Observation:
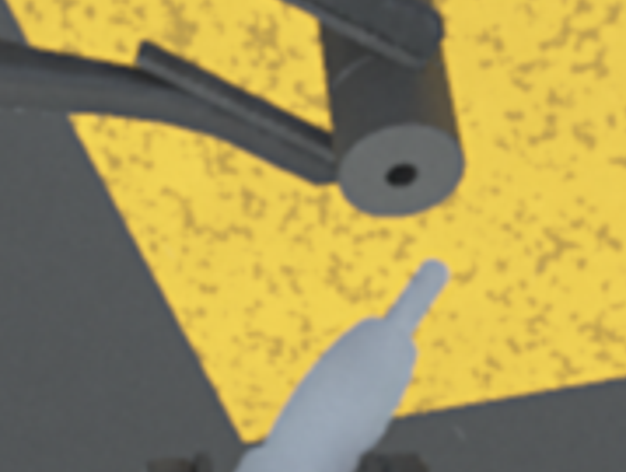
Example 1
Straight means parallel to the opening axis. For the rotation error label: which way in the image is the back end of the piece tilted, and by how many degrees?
Left, 32.3°

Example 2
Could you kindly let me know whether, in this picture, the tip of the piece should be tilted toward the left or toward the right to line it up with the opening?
The tip should be tilted toward the left.

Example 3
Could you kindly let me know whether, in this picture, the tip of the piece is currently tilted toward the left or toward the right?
The tip is tilted toward the right.

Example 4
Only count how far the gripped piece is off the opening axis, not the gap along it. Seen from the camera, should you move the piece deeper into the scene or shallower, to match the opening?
Deeper

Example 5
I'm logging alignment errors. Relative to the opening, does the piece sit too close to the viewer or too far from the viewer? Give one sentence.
It sits too close to the viewer.

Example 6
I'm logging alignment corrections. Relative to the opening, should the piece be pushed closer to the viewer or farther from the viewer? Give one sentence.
It should be pushed farther from the viewer.

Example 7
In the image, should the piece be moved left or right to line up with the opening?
Left

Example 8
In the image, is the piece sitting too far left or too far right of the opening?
Right

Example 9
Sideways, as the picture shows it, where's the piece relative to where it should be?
Too far right
